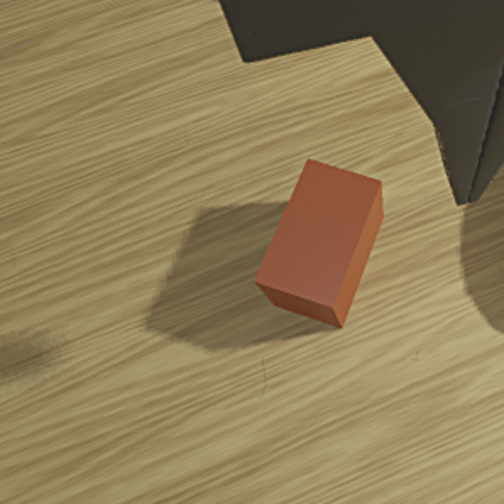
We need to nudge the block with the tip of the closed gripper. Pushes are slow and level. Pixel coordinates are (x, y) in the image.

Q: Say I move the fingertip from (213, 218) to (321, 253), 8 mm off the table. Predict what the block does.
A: It slides along with almost no turn.
